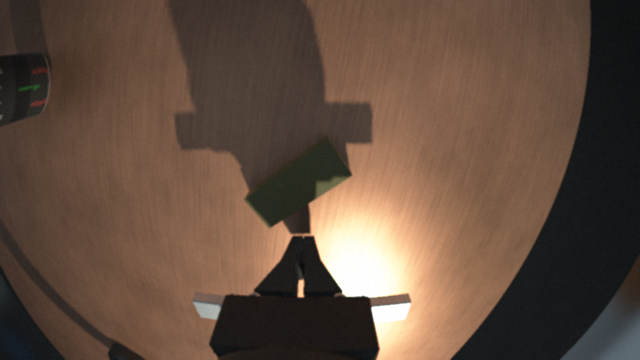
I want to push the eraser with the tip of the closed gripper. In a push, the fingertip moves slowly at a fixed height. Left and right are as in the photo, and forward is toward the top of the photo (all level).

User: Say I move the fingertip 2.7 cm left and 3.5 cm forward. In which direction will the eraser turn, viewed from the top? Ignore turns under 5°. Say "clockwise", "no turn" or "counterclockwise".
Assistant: clockwise
